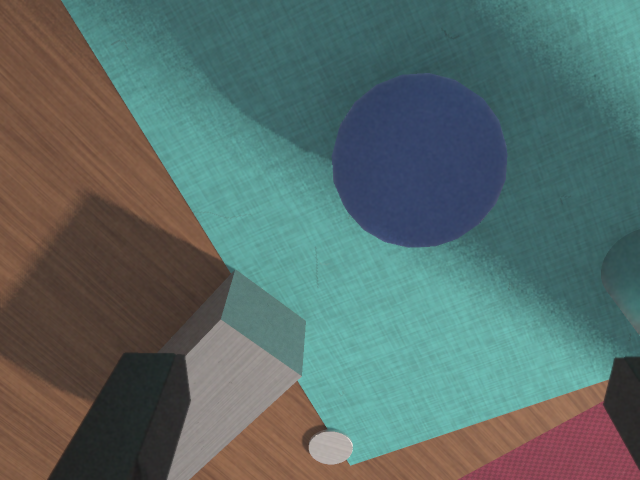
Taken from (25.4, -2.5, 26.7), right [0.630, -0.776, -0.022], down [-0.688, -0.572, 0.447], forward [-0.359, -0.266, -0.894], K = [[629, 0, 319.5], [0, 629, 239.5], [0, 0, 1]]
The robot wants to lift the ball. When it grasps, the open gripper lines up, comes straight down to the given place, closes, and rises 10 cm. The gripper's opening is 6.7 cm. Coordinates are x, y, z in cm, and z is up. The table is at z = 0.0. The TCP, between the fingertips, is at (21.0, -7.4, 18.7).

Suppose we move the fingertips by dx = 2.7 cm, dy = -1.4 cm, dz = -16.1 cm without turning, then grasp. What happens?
It slips out as the fingers close.
